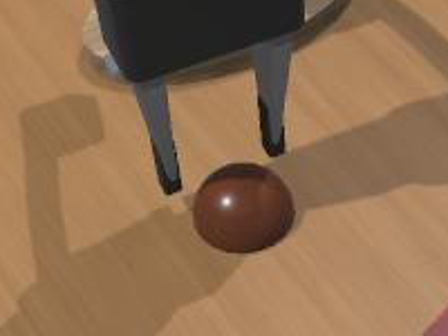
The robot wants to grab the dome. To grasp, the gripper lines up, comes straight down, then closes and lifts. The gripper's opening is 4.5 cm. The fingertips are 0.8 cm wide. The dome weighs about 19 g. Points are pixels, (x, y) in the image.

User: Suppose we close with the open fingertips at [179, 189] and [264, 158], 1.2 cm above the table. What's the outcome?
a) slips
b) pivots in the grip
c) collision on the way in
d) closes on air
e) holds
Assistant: a
